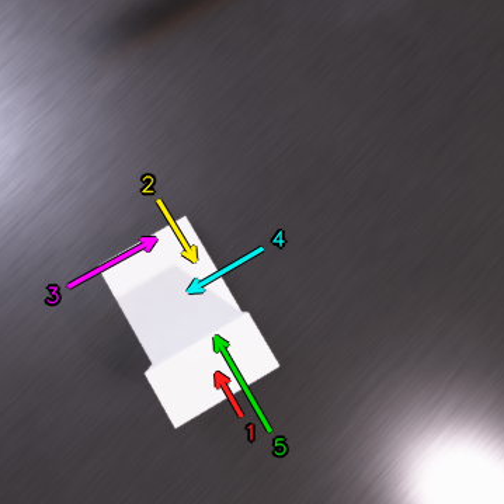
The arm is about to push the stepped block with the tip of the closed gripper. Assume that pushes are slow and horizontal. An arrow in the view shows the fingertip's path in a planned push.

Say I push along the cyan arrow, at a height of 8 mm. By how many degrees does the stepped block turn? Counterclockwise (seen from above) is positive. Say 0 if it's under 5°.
24
